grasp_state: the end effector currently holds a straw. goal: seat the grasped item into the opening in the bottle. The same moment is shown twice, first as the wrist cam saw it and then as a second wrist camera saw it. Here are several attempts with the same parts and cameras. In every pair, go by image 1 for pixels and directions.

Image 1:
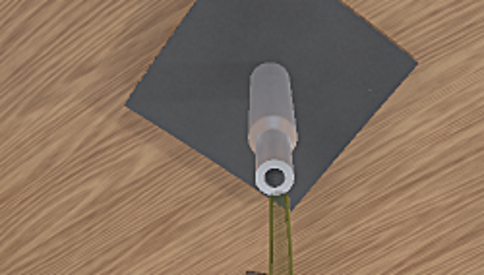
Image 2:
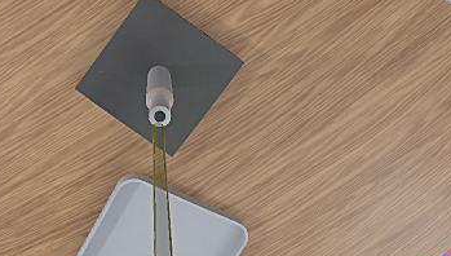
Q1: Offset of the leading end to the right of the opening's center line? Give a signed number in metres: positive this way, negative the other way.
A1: 0.001
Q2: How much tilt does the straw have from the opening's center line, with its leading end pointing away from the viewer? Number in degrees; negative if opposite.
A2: 5
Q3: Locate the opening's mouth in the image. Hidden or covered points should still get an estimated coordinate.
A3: (274, 177)
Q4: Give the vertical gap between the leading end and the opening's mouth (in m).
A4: 0.020 m

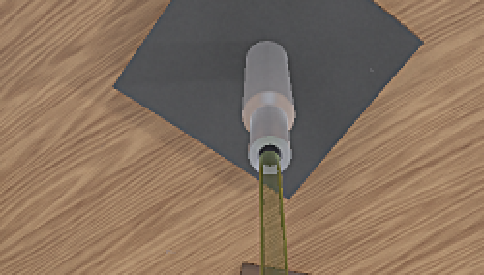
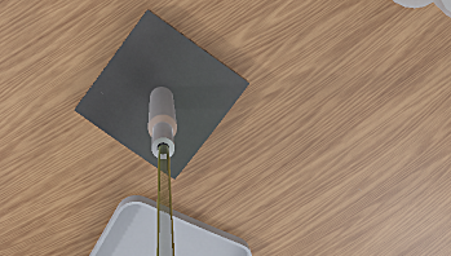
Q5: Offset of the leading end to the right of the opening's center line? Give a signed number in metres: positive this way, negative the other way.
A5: 0.000
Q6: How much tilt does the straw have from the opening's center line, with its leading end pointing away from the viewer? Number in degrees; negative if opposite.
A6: 0
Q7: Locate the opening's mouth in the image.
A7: (270, 155)
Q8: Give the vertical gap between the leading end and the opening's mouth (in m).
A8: 0.003 m

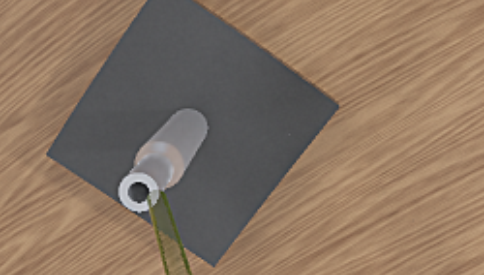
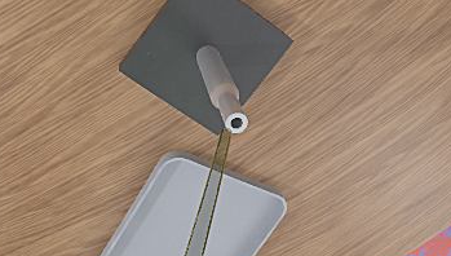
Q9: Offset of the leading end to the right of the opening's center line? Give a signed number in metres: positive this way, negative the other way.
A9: 0.007
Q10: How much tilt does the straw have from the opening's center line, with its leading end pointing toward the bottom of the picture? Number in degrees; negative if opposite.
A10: -5
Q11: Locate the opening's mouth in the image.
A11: (138, 192)
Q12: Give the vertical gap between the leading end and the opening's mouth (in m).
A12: 0.010 m

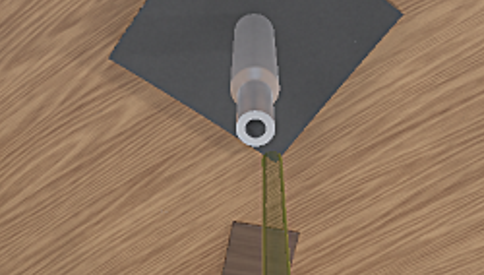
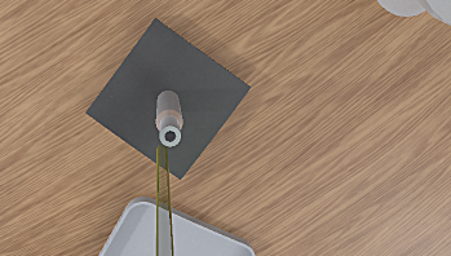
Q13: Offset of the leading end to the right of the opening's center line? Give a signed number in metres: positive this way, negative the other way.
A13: 0.005
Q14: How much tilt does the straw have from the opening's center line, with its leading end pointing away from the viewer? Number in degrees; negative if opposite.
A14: 4
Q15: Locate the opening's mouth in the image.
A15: (255, 128)
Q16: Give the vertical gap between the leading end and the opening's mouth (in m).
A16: 0.027 m

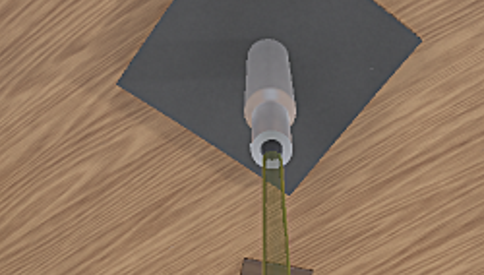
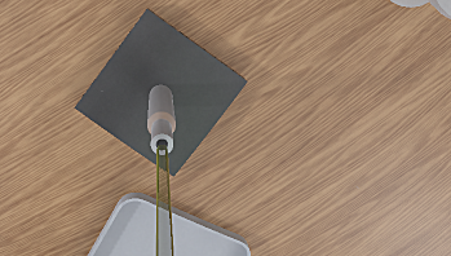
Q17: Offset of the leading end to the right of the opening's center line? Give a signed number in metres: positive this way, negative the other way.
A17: 0.000
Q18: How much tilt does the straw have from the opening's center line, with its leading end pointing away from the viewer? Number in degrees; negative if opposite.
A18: 0
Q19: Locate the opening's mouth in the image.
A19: (271, 149)
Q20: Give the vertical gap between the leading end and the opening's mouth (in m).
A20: 0.009 m

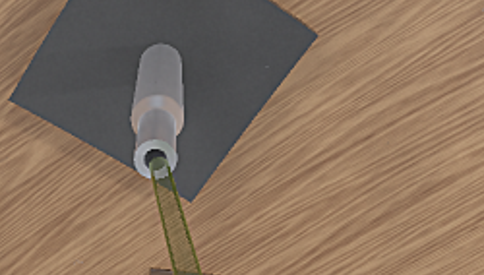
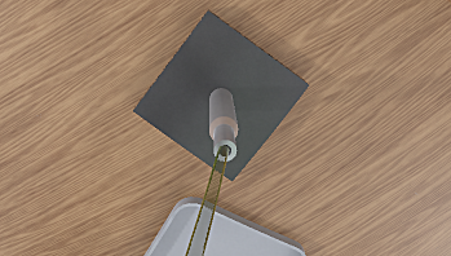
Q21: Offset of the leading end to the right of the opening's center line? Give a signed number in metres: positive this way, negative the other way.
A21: 0.001
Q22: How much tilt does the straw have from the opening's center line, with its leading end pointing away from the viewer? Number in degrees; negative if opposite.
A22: 1
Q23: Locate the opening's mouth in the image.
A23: (155, 159)
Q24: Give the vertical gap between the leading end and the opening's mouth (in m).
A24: 0.003 m
